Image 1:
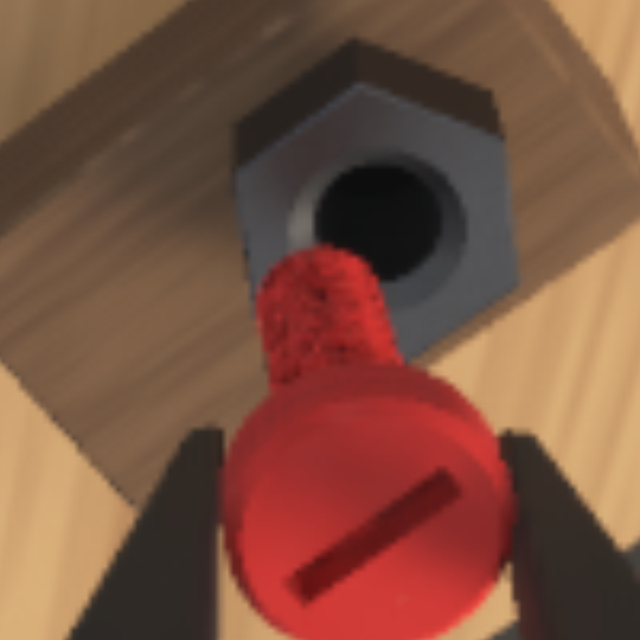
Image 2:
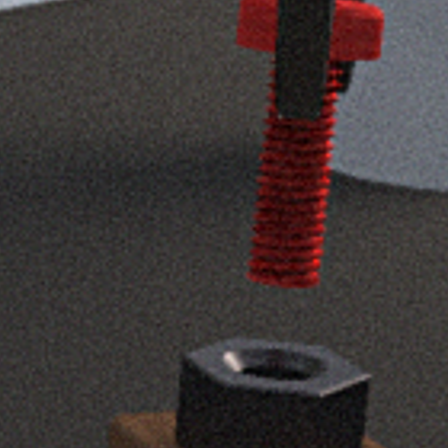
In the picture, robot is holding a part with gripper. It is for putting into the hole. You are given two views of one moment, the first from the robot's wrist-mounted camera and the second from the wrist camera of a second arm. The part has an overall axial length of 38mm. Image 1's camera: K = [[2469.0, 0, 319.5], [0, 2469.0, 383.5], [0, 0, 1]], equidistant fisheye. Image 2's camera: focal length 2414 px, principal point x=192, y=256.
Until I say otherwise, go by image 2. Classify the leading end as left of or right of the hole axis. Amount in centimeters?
Left, 0.02 cm

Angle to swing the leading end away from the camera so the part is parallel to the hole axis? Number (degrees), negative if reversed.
4

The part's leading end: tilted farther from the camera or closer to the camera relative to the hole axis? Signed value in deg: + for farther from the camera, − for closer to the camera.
-4

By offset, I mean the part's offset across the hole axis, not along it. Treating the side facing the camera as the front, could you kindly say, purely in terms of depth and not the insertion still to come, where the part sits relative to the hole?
In front of it

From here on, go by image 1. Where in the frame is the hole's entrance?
x=378, y=232

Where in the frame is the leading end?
x=318, y=303

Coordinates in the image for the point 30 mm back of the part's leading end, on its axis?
x=360, y=482

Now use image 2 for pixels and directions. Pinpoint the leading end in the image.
x=282, y=281

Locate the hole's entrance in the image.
x=276, y=363

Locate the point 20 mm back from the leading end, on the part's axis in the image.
x=298, y=133

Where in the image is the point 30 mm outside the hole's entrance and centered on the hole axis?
x=296, y=150

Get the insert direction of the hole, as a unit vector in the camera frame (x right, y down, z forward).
[-0.08, 0.96, 0.25]

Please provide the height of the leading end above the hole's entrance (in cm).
1.32 cm

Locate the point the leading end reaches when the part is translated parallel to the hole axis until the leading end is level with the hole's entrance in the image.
x=273, y=374

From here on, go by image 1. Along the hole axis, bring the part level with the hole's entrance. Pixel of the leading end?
x=315, y=239

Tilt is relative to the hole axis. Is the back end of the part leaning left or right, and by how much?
Right, 4°

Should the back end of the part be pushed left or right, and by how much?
Left, 4°

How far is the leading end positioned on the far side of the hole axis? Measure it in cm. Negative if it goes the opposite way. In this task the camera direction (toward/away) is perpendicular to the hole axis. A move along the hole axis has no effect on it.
0.01

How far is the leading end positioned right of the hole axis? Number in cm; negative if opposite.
-0.52

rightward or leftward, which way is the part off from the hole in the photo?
leftward
